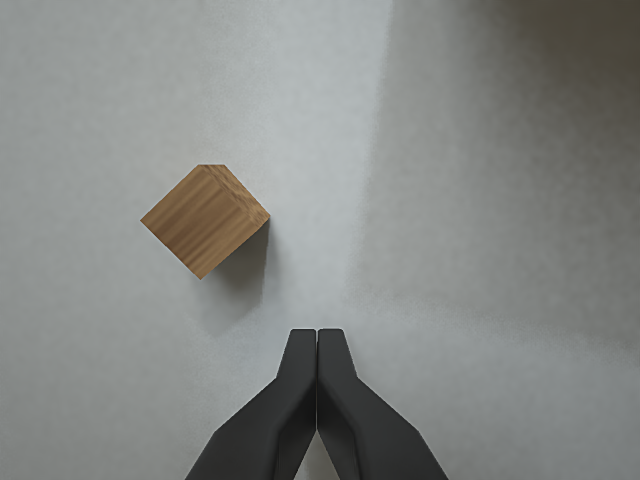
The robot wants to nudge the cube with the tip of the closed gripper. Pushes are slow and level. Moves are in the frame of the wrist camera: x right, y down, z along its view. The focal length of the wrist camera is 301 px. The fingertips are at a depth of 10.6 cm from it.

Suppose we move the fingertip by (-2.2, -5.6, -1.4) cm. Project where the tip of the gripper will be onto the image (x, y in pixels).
(244, 188)

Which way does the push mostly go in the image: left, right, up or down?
up

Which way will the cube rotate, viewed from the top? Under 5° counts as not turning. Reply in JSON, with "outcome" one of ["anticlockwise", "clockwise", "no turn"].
{"outcome": "anticlockwise"}

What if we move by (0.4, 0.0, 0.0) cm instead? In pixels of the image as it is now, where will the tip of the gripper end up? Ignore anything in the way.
(328, 354)

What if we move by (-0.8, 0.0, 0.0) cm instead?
(293, 354)
